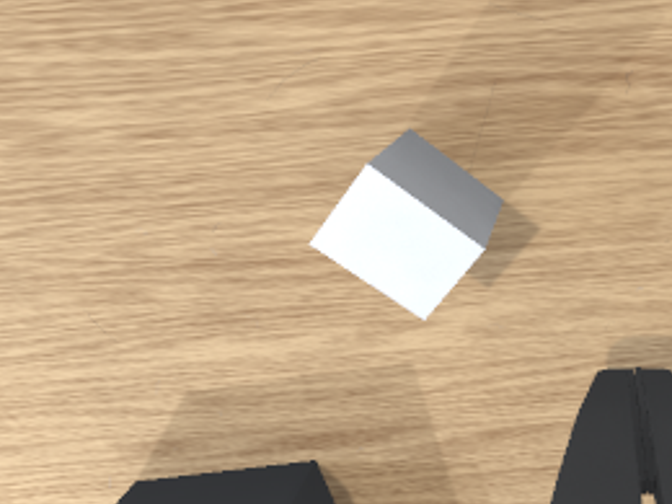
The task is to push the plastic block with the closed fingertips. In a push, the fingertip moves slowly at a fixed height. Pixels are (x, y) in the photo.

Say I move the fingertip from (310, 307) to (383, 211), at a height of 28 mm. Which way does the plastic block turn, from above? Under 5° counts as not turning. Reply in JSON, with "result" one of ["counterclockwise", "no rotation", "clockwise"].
{"result": "clockwise"}
